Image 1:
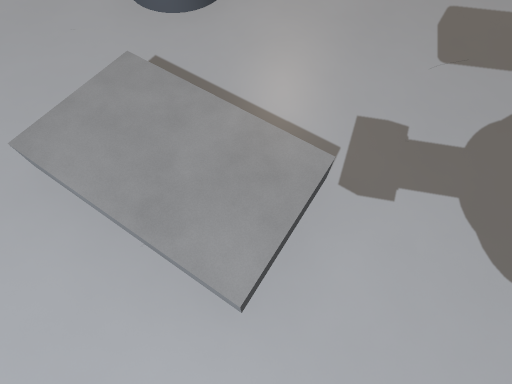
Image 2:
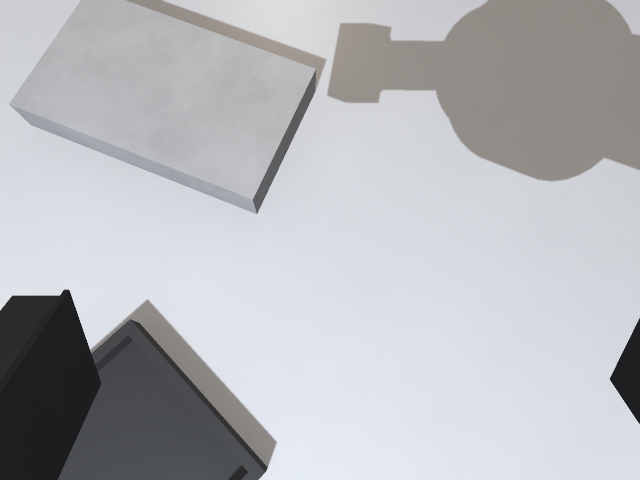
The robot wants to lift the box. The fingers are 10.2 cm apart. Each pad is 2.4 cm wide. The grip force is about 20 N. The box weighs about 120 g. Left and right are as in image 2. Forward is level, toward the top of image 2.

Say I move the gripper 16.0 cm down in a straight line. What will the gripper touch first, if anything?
Nothing
